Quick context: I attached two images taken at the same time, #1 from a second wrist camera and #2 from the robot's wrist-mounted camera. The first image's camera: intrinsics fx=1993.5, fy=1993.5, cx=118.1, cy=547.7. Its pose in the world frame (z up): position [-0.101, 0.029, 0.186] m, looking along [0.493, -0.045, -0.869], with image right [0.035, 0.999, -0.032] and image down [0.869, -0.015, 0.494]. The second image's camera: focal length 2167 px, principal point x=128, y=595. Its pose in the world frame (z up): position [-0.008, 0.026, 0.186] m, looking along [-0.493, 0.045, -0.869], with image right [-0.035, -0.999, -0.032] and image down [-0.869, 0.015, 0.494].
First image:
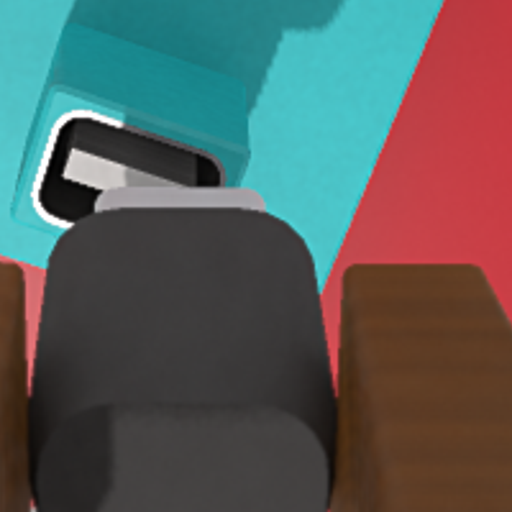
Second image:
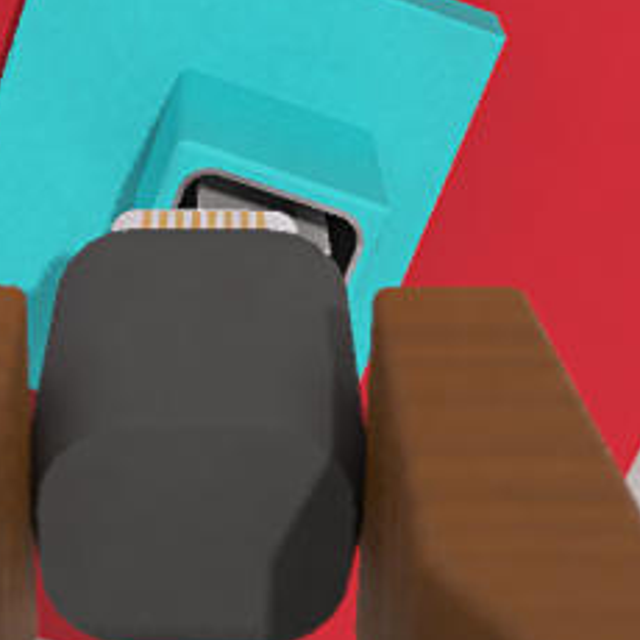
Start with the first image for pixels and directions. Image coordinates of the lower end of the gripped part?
x=179, y=238
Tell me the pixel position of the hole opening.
x=128, y=187
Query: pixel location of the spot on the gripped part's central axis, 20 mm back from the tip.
x=180, y=370
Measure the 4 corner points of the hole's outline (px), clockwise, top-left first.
x=65, y=108, x=227, y=163, x=190, y=263, x=31, y=210
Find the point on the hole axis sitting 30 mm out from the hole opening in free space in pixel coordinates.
x=113, y=374
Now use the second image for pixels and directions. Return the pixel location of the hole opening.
x=258, y=249
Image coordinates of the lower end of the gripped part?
x=203, y=265
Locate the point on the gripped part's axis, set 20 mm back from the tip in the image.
x=199, y=401
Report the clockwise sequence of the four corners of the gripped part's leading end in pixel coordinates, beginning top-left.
x=111, y=208, x=297, y=209, x=294, y=321, x=112, y=320
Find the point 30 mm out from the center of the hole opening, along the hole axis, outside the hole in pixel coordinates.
x=270, y=461
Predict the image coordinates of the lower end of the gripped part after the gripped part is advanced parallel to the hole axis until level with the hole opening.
x=203, y=230
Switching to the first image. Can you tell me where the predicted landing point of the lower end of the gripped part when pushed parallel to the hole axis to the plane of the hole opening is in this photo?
x=180, y=205
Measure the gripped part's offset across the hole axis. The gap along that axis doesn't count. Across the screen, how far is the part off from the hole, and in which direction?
3.5 mm to the right
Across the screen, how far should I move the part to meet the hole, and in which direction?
3.5 mm to the left
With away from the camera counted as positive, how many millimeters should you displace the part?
-1.1 mm
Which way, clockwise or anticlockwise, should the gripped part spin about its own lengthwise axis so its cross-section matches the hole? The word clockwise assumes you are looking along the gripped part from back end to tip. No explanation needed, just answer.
Clockwise
